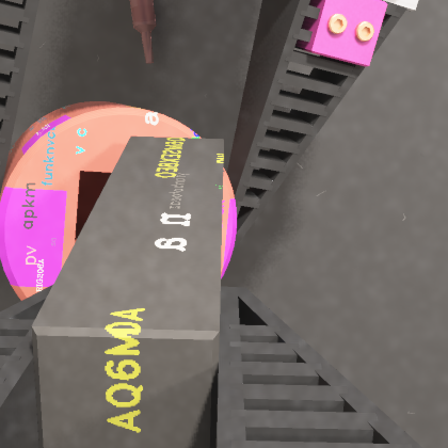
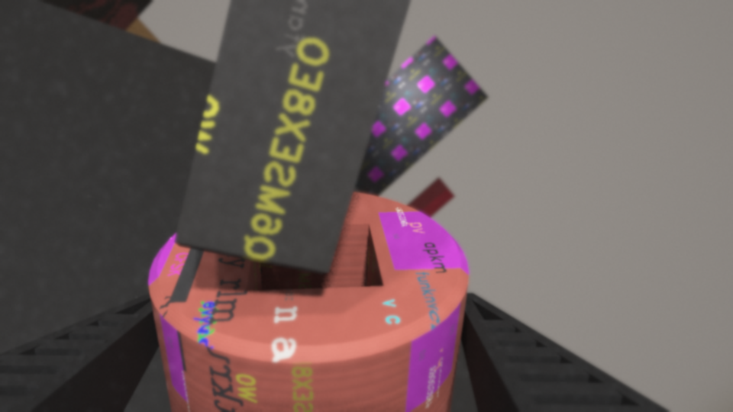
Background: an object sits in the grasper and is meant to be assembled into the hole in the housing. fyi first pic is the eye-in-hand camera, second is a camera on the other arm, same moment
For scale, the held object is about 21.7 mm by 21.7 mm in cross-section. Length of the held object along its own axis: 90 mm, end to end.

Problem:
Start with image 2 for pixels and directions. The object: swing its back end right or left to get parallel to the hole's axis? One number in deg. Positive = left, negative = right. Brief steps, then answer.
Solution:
Leading end at [252, 237]
30 mm back along its center line: [301, 50]
If it were straight, that would be at [237, 42]
The difference has a component of 63.4 px right
At about 7.2 px/mm, that's 63.4 / 7.2 = 8.8 mm
Its back end leans asin(8.8 / 30) = 17° that way, so its leading end points left
=> 17
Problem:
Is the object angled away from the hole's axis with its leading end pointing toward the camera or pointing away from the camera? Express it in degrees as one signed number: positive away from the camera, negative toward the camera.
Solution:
-11
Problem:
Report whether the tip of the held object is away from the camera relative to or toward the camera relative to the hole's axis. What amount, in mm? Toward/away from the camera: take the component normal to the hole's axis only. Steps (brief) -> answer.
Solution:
Image 2: leading end at [252, 237], hole at [314, 253]
Image 1: leading end at [177, 180], hole at [124, 220]
Let g be the gap along the axis, d the offset away from image 2's camera, and s the offset to the right in image 2
s ≈ -10.7 mm
In image 2 it looks 2.7 mm out along the axis: 0.86 g + 0.51 d + 0.03 s = 2.7
In image 1 it looks 15.5 mm across the axis (right is positive): -0.67 d - 0.75 s = 15.5
Solving: g = 10.1 mm, d = -11.2 mm
=> toward, 11.2 mm
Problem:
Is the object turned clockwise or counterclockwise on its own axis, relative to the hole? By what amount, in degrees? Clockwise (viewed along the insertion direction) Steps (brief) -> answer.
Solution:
Across its leading end, its midline runs from [186, 224] to [312, 250]
Matched to the hole, that would run from [187, 222] to [313, 252]
So it's rolled about 6° counterclockwise
=> counterclockwise, 6°
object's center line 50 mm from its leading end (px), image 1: [157, 270]
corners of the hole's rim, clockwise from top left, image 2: [257, 226], [369, 224], [383, 286], [245, 291]
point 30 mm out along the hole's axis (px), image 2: [312, 97]
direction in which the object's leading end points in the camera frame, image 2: [-0.29, 0.94, 0.20]
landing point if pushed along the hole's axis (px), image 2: [256, 291]
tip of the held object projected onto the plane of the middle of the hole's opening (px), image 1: [167, 175]
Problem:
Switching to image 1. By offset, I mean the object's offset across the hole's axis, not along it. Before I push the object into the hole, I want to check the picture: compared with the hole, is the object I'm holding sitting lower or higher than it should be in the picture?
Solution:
higher
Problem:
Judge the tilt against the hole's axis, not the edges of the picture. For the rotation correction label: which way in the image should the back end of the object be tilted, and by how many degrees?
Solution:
Right, 18°
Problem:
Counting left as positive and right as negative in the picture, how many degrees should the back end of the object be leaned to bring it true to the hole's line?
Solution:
-18°
